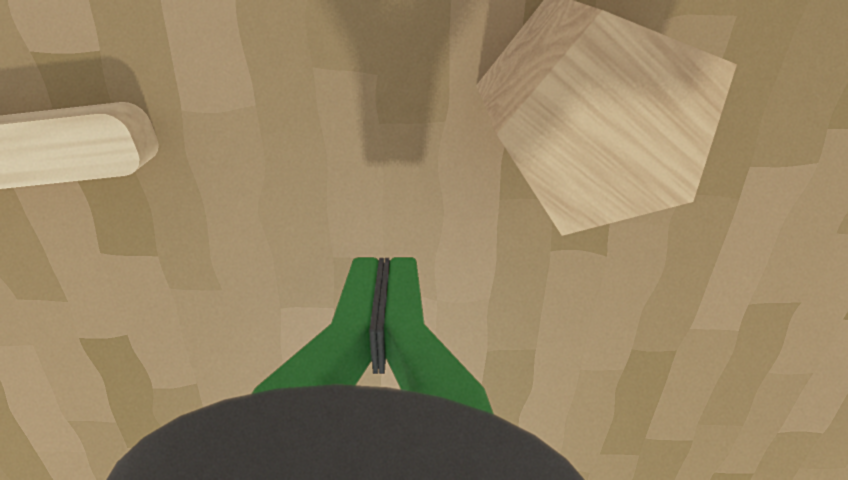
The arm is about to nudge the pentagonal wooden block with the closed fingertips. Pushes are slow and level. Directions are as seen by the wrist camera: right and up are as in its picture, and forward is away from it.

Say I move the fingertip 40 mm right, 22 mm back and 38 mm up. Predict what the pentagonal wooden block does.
It slides, and turns clockwise by about 10° (seen from above).

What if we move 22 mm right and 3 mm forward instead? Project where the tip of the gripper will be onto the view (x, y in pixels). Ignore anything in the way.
[462, 276]

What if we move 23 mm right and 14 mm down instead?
[465, 325]

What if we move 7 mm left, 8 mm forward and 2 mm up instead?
[362, 268]

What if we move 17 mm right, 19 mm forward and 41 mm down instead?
[442, 402]

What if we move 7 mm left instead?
[358, 277]
